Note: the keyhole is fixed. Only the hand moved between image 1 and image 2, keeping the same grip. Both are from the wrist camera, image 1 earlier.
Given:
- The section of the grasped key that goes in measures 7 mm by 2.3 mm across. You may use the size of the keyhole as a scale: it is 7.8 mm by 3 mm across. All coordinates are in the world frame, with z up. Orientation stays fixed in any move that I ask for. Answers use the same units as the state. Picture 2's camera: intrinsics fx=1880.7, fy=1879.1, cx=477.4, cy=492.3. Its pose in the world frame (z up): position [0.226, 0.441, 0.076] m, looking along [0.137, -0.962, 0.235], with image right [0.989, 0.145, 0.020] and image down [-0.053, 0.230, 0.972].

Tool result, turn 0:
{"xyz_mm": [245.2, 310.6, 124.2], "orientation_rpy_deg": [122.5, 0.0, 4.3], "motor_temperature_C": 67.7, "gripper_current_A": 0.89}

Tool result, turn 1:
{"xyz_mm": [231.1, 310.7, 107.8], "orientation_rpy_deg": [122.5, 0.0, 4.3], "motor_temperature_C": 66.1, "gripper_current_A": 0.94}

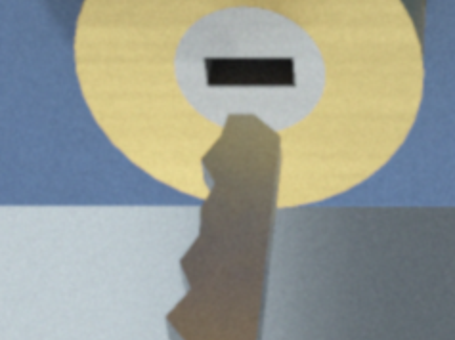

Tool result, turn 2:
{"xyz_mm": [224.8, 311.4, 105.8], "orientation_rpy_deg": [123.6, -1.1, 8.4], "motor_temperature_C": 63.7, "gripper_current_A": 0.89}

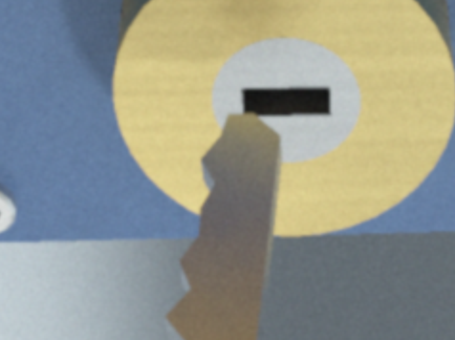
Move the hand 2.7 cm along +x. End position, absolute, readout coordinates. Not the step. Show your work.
Now at [224.8, 311.4, 105.8]
Move by [27.0, 0.0, 0.0]
x: 224.8 + 27.0 = 251.8
y: 311.4 + 0.0 = 311.4
z: 105.8 + 0.0 = 105.8
Final answer: [251.8, 311.4, 105.8]
